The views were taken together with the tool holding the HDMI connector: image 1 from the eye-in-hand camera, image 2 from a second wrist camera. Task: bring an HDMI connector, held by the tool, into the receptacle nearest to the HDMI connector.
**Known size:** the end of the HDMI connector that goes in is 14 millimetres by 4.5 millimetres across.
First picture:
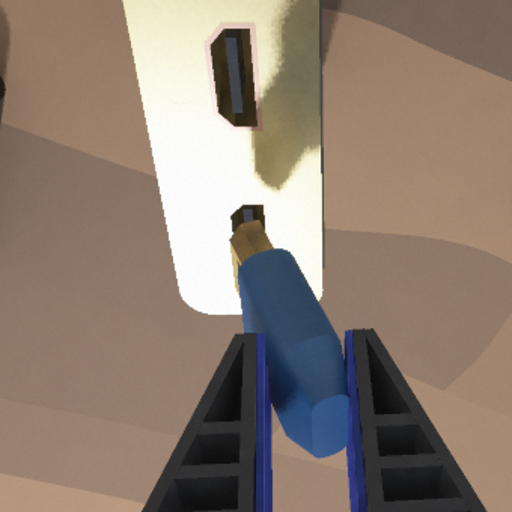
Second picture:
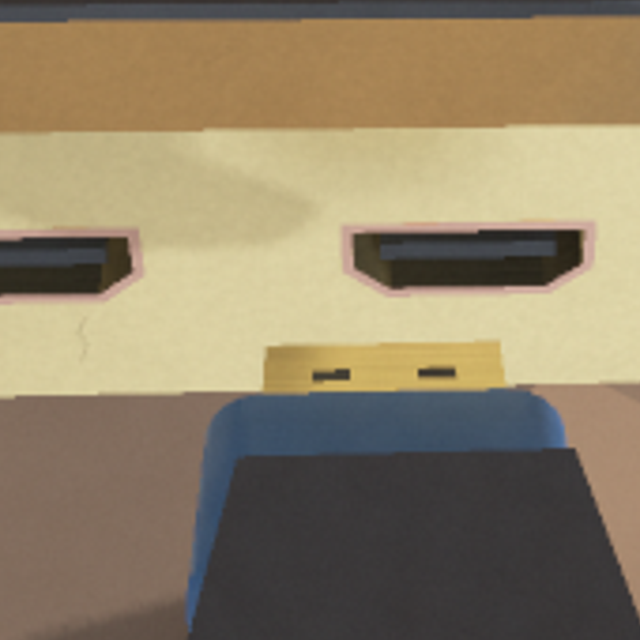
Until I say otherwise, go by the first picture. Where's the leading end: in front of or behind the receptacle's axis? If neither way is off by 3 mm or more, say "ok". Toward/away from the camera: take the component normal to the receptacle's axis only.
In front

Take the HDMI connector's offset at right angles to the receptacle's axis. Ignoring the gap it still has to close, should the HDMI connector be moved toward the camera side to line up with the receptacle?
No

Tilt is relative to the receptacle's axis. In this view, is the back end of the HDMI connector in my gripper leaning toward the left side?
No

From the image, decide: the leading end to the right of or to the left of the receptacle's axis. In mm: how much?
0.3 mm left

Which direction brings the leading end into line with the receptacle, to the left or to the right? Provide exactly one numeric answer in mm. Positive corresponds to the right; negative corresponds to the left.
0.3
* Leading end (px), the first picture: [246, 259]
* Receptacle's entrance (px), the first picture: [250, 239]
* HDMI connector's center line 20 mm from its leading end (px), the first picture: [296, 359]
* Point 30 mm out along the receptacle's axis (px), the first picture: [241, 395]
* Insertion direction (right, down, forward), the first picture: [-0.05, -0.76, 0.65]
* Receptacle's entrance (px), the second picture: [468, 259]
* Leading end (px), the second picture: [383, 374]
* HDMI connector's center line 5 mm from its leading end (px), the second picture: [385, 414]
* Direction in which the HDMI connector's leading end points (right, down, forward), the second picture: [-0.08, -0.49, 0.87]
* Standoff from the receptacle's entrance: 9.9 mm
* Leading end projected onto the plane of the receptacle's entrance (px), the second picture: [380, 257]
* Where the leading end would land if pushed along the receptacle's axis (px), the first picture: [249, 212]
